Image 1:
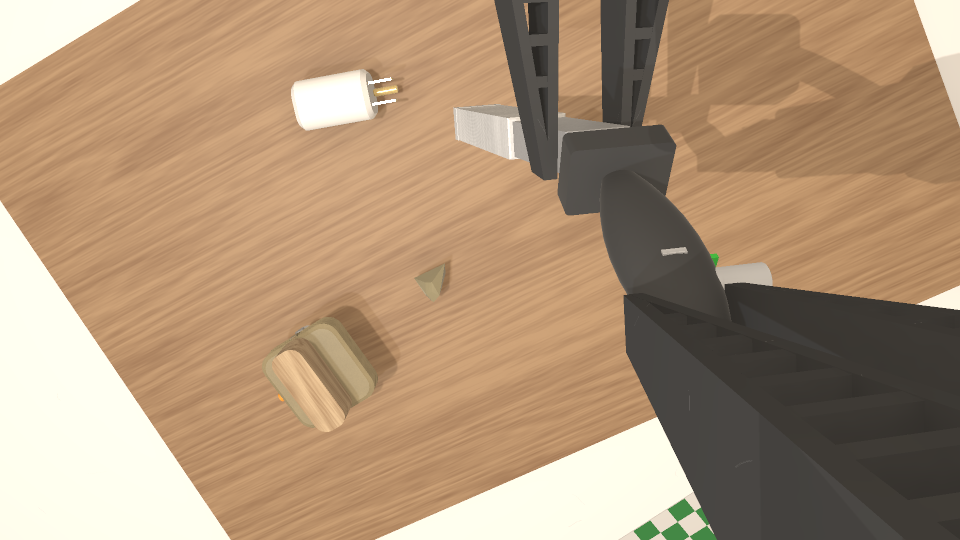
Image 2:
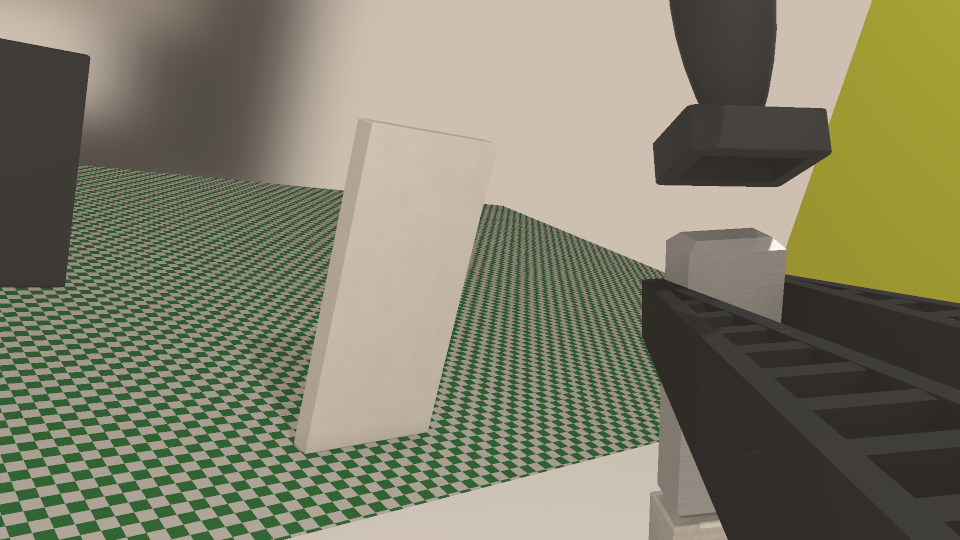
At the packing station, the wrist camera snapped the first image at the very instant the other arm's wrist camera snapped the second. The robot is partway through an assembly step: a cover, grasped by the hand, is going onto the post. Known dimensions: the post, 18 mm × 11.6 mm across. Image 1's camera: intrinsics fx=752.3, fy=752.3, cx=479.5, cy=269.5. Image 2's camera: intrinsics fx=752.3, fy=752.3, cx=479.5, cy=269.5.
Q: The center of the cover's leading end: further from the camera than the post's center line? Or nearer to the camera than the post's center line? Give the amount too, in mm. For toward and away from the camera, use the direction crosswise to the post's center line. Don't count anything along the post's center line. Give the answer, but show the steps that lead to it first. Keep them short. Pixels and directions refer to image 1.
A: Image 1: leading end at (609,160), post at (601,151)
Image 2: leading end at (739,169), post at (725,234)
Let g be the gap along the axis, d the offset away from image 1's camera, and s the offset downward in image 1
s ≈ 1.7 mm
In image 1 it looks 2.5 mm out along the axis: 0.38 g + 0.92 d - 0.01 s = 2.5
In image 2 it looks 11.7 mm out along the axis: 0.97 g - 0.02 d + 0.23 s = 11.7
Solving: g = 11.6 mm, d = -2.1 mm
So: 2.1 mm nearer

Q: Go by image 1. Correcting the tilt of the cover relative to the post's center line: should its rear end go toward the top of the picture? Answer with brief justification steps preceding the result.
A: Leading end at (609,160)
30 mm back along its center line: (649,238)
If it were straight, that would be at (664,175)
The difference has a component of 66.0 px toward the bottom of the picture
At about 4.71 px/mm, that's 66.0 / 4.71 = 14.0 mm
Its rear end leans asin(14.0 / 30) = 28° that way, so its leading end points toward the top of the picture
So: yes

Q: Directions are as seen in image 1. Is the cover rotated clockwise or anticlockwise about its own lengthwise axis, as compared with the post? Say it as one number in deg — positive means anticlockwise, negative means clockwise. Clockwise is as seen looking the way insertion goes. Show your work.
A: Across its leading end, its midline runs from (559,165) to (658,156)
Matched to the post, that would run from (559,164) to (658,157)
So it's rolled about 1° anticlockwise
So: 1
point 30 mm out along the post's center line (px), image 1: (651,163)
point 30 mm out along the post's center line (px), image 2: (735,64)
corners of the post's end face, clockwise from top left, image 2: (680,231), (752,227), (771,236), (696,241)
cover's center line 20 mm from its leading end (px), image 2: (729,68)
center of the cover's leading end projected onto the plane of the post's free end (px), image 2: (735,232)
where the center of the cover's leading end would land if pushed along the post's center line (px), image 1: (592,156)

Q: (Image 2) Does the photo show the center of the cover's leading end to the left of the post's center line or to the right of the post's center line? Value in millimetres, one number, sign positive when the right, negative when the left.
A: 1.8
